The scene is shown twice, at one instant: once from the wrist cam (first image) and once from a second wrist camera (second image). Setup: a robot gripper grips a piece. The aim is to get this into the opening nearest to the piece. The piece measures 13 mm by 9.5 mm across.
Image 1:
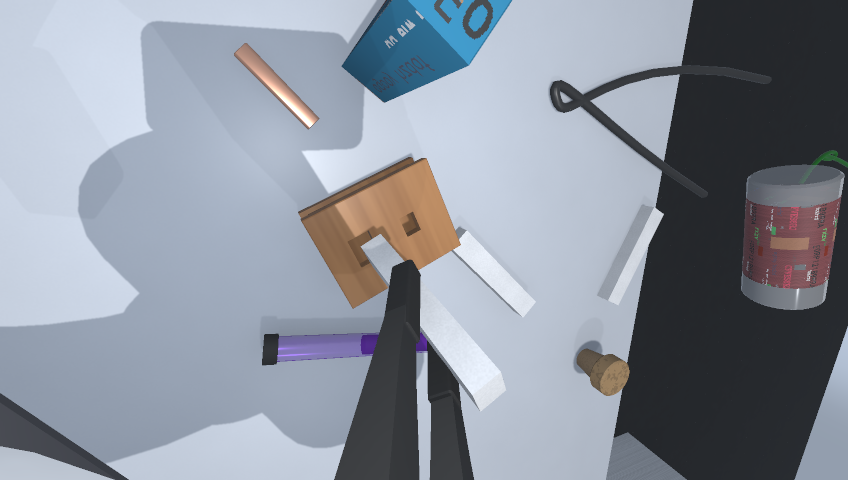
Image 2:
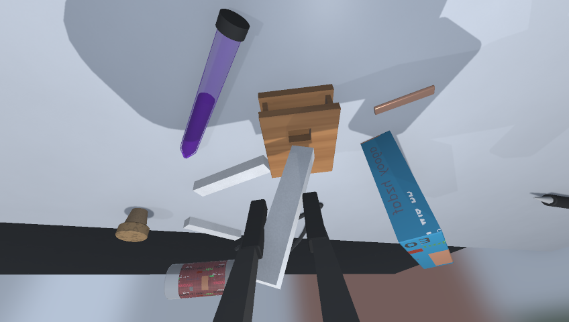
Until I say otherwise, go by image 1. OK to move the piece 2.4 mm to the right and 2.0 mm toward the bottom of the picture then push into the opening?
Not yet. That move goes the wrong way. Tilt the piece's rear end 10 deg to the left and 18 deg toward the top of the picture, pivoting on its tip. Roll it 4 deg clockwise, as seen from its rear end. Move the piece 2.4 mm to the left and 2.0 mm toward the bottom of the picture. Then push it straight in.
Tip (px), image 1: [376, 250]
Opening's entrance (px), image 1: [365, 249]
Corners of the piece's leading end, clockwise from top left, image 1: [360, 246], [380, 233], [391, 254], [372, 266]
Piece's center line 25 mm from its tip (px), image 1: [405, 286]
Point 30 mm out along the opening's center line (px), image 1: [383, 270]
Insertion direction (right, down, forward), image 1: [-0.38, -0.23, 0.89]
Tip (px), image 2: [303, 151]
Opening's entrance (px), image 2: [299, 135]
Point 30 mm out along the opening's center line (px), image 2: [306, 175]
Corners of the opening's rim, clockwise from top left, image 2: [288, 130], [310, 128], [310, 140], [289, 142]
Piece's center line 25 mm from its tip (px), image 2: [292, 187]
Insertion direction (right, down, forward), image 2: [-0.08, -0.78, 0.62]
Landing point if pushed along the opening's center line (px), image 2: [301, 138]
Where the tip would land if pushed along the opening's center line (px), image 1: [370, 244]
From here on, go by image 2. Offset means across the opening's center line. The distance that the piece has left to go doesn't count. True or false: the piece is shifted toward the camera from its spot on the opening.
False
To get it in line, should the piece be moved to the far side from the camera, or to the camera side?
To the camera side, 3.1 mm.
